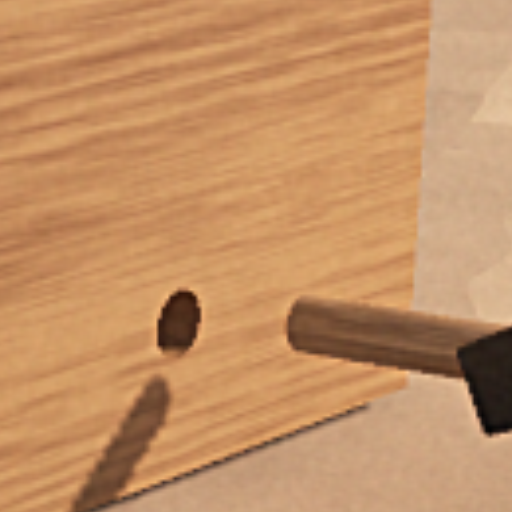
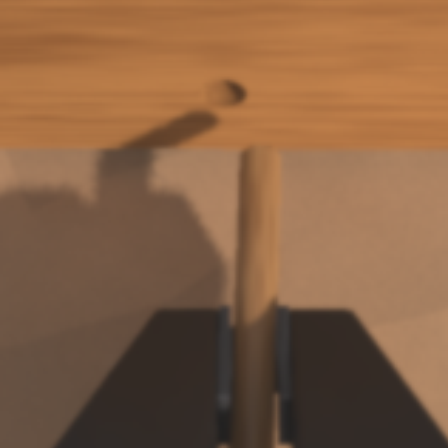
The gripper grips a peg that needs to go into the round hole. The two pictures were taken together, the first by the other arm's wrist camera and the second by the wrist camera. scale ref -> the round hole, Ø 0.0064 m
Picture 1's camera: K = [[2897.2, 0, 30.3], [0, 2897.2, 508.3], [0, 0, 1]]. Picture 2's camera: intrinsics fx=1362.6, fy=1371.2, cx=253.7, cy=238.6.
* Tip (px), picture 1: (301, 322)
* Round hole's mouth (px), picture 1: (178, 324)
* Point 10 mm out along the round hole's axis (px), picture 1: (270, 346)
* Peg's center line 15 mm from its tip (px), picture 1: (446, 346)
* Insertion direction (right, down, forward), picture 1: [-0.77, -0.23, 0.60]
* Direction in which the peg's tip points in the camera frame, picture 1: [-0.76, -0.17, 0.62]
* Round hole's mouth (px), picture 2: (222, 93)
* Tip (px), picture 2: (260, 155)
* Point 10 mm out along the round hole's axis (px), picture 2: (219, 161)
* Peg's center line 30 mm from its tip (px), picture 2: (253, 378)
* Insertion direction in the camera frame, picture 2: [0.02, -0.90, 0.44]
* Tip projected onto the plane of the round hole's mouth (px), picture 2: (261, 89)
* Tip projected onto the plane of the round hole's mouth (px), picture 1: (213, 302)
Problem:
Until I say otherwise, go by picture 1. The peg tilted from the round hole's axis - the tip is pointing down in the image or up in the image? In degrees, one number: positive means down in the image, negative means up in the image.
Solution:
3
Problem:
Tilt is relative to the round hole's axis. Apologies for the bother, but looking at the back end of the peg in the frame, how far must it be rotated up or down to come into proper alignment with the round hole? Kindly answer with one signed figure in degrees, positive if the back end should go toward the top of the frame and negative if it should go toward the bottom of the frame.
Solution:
-3°
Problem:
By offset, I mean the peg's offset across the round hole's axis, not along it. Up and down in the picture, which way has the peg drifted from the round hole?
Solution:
Up
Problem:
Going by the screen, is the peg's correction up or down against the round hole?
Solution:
The correction is down on the screen.
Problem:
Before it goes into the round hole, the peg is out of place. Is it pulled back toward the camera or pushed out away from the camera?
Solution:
Pushed out
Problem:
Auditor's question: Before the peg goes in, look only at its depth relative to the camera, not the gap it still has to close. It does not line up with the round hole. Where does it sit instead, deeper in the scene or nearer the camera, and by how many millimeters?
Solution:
Deeper in the scene, 4.5 mm
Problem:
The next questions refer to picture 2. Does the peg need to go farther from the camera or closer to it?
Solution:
Farther from the camera, by 1.3 mm.
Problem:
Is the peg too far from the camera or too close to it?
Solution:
Too close to the camera, by 1.3 mm.
